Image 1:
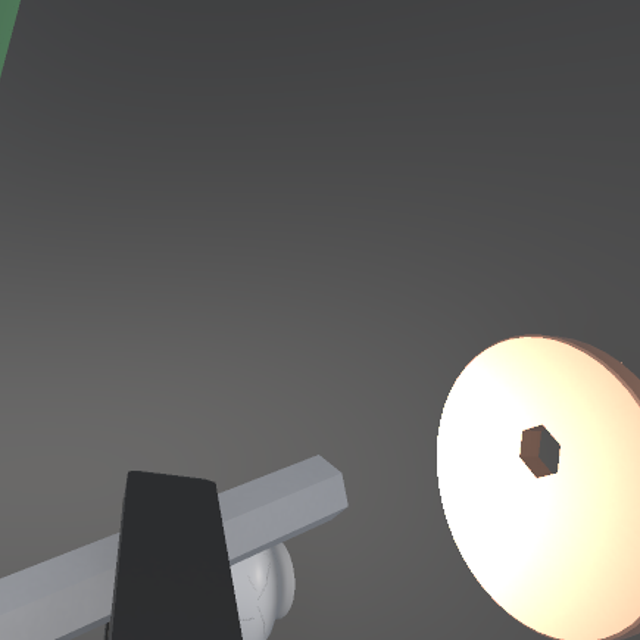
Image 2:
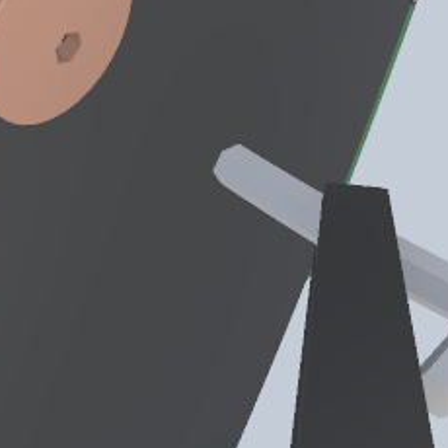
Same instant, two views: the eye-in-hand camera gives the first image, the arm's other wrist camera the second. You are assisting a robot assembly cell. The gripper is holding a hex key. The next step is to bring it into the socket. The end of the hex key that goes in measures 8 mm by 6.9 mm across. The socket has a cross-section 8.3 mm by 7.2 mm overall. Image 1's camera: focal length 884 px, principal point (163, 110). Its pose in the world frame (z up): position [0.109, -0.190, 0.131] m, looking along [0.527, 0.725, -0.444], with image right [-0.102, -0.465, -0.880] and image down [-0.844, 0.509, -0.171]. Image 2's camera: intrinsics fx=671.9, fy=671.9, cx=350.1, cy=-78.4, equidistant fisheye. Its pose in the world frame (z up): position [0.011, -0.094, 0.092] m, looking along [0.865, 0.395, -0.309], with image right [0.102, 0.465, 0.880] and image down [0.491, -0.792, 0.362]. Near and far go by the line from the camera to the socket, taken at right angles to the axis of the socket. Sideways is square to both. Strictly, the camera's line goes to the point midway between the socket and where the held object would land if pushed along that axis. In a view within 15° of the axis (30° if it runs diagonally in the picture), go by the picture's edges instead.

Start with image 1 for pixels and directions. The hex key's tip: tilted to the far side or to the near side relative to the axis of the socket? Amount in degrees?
6° to the far side
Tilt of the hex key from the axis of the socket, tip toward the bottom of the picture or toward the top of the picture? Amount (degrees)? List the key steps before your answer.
Tip at (327, 485)
30 mm back along its center line: (136, 566)
If it were straight, that would be at (116, 490)
The difference has a component of 75.5 px toward the bottom of the picture
At about 10.01 px/mm, that's 75.5 / 10.01 = 7.5 mm
Its tail end leans asin(7.5 / 30) = 14° that way, so its tip points toward the top of the picture
So: 14° up
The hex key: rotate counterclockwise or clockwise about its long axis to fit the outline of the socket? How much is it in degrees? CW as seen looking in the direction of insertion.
14° clockwise
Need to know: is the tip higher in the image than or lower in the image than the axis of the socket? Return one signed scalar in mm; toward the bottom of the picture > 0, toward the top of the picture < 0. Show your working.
Tip at (327, 485), socket at (539, 451)
Gap along the axis ≈ 44.6 mm
Pushed straight in, it lands at (563, 480)
Its miss has a component of 30.1 px toward the bottom of the picture
Scale that way ≈ 7.14 px/mm
Offset = 30.1 / 7.14 = 4.2 mm
So: 4.2
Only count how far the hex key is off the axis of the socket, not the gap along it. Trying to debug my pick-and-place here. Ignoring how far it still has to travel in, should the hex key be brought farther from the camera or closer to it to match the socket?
Farther
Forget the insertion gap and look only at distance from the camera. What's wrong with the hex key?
Too close to the camera.
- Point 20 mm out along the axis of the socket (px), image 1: (444, 451)
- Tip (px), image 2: (227, 162)
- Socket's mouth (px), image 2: (68, 47)
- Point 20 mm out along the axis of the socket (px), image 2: (139, 93)
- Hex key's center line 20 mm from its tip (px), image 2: (315, 216)
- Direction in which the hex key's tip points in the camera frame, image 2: [-0.80, -0.26, 0.55]
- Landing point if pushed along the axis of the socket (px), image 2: (50, 50)
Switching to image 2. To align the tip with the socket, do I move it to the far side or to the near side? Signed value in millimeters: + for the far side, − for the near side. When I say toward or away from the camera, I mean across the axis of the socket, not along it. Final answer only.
4.9
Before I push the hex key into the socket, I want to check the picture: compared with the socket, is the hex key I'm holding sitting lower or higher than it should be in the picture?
lower
